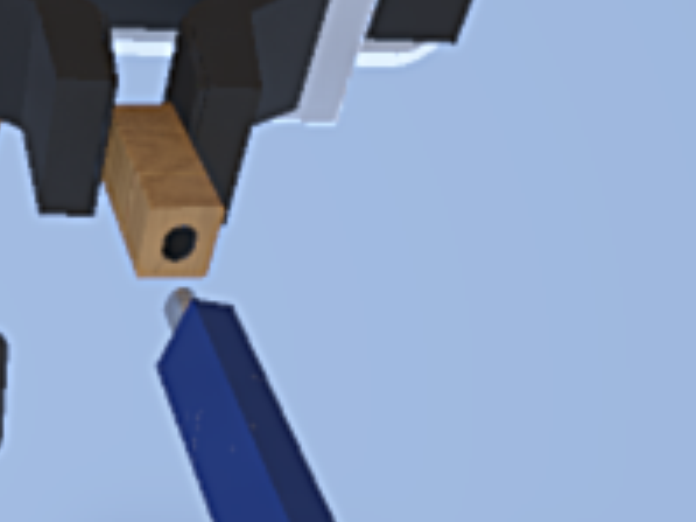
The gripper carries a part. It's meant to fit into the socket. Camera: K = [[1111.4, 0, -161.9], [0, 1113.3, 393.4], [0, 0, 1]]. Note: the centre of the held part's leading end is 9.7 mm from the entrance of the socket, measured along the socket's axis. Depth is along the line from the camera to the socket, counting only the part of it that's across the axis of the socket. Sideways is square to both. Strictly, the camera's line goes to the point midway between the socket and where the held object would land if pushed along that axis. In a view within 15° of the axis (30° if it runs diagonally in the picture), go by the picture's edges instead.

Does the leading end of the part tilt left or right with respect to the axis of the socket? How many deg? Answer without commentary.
0.6° left

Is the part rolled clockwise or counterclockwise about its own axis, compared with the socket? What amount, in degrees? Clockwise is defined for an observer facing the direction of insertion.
Unclear from this view: probably between 19.0° clockwise and 10.0° counterclockwise. A closer look or another angle would help.
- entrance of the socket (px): [179, 243]
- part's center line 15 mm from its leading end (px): [219, 399]
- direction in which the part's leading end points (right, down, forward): [-0.03, -0.67, 0.74]
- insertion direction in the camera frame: [-0.02, -0.67, 0.74]
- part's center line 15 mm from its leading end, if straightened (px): [217, 399]
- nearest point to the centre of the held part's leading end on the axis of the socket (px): [202, 297]
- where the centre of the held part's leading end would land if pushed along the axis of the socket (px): [157, 247]
